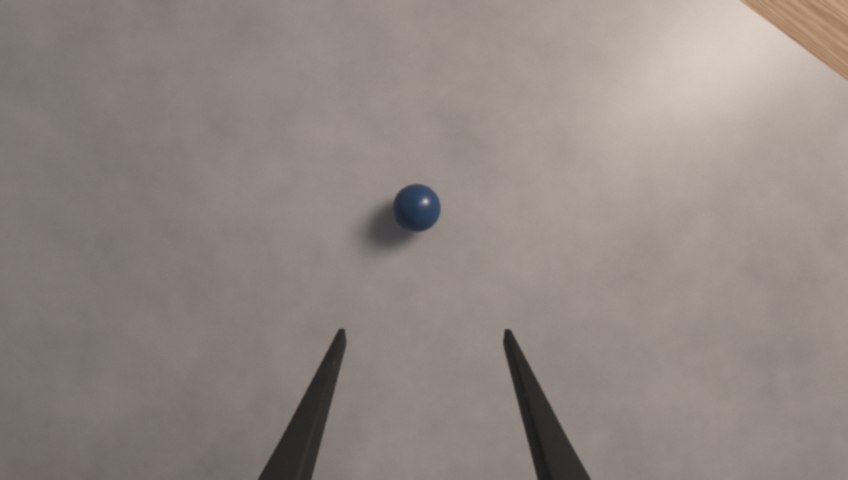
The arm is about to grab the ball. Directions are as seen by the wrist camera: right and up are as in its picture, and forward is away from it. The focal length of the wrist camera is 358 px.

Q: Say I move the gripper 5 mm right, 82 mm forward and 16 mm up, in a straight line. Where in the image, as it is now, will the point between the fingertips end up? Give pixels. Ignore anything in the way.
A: (432, 275)

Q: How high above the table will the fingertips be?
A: 9 mm

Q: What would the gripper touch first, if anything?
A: Nothing

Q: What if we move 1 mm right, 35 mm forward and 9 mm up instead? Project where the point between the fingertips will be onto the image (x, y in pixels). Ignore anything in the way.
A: (427, 298)

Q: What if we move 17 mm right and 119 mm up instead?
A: (467, 44)

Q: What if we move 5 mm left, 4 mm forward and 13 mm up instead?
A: (412, 302)

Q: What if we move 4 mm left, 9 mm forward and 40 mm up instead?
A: (414, 238)
